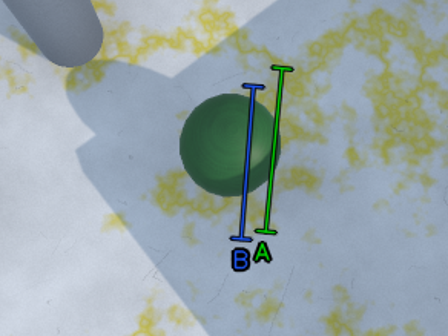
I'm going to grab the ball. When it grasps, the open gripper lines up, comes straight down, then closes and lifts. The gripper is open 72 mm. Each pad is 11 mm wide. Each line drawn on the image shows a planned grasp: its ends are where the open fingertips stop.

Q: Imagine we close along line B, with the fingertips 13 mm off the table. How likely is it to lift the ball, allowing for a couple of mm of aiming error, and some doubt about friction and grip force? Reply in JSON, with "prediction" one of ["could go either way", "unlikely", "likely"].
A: {"prediction": "likely"}
